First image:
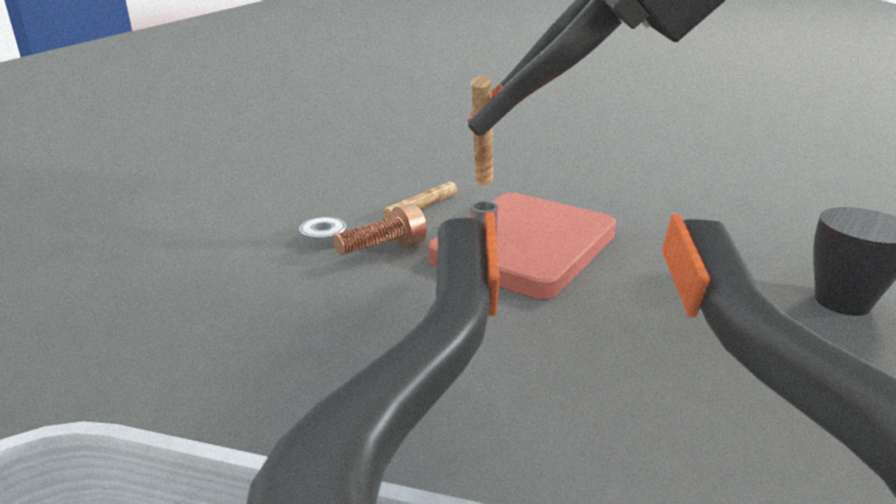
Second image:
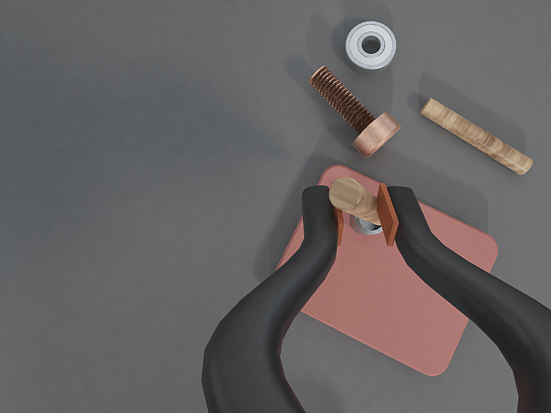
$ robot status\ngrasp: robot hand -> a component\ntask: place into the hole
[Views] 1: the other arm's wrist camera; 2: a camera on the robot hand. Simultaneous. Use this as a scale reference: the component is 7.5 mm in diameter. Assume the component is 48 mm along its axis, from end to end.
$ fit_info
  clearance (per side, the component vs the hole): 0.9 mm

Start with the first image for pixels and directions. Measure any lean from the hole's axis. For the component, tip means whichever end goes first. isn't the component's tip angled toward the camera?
no

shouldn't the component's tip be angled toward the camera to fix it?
yes

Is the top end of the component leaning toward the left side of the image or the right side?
Left side
